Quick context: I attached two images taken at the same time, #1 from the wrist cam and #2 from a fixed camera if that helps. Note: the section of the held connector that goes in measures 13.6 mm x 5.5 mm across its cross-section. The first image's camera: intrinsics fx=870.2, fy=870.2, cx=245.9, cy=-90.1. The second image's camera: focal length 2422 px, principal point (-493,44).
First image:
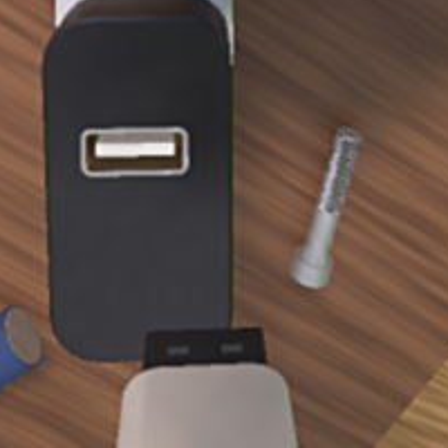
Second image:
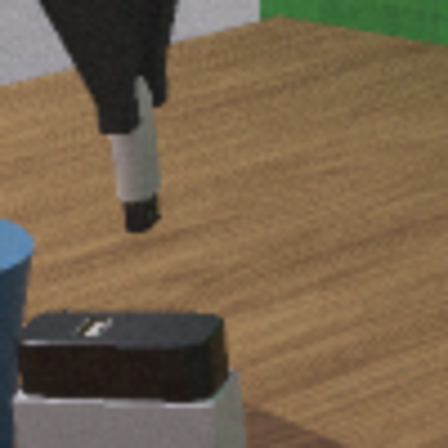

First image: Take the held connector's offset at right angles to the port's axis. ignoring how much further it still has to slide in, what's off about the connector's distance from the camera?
it's too far
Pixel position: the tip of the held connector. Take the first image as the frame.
(204,349)
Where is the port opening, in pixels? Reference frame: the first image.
(134,151)
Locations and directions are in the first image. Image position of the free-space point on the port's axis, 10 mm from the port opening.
(128,183)
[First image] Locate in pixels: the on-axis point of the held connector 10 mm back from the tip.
(206,410)
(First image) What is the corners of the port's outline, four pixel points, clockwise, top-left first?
(84,133), (183,131), (184,170), (85,172)
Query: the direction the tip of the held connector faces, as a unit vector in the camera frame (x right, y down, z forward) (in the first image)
[-0.06, -0.12, 0.99]
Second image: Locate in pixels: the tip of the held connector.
(143,225)
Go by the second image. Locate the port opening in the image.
(93,327)
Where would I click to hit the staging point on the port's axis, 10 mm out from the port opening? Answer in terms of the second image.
(89,290)
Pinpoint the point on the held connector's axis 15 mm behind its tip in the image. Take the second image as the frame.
(137,170)
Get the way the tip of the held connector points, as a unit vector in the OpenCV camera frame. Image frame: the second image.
[0.15, 0.98, 0.16]
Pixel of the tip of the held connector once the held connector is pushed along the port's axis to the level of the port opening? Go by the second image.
(154,316)
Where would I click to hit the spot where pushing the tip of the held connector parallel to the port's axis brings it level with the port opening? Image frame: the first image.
(204,240)
